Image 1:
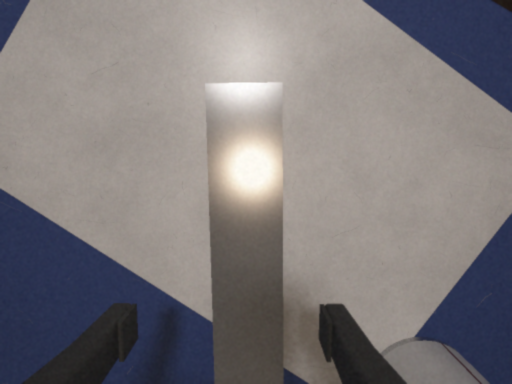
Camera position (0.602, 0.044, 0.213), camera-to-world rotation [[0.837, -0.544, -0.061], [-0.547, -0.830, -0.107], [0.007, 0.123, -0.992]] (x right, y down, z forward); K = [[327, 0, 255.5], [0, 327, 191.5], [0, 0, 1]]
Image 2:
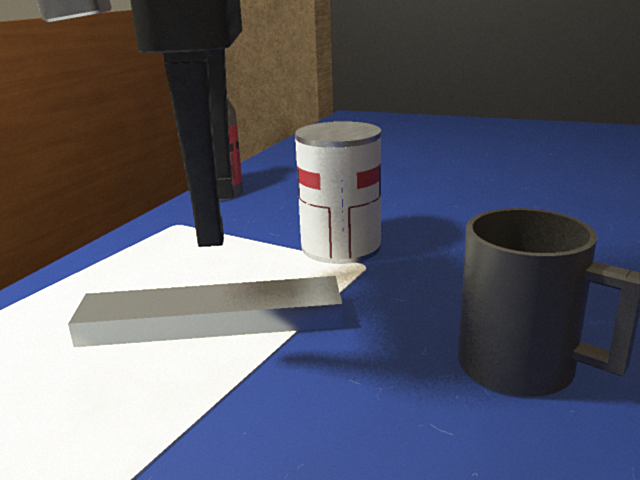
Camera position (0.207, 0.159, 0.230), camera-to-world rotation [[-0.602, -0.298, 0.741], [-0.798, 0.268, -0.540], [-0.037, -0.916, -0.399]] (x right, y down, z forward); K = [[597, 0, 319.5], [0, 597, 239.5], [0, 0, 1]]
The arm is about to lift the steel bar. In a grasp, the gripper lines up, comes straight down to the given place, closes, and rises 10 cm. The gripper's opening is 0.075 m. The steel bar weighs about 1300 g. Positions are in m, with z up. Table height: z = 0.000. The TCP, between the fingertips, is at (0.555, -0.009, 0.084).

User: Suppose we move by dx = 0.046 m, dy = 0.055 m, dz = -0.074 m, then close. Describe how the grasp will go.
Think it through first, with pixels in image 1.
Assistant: Open fingertips: (188, 148) and (310, 149)
Their height above the table: 0.011 m
Way in: clear.
The fingers overlap it by 0.009 m from their tips.
Width at the pads: 0.044 m
Once gripped, the pads press on it head-on.
Weight: about 1300 g
Center of mass: (246, 240), 0.058 m horizontally from the middle of where it's gripped
That's more twist than the pads can resist.
Answer: It swings in the fingers, since they grip too far from its center of mass.
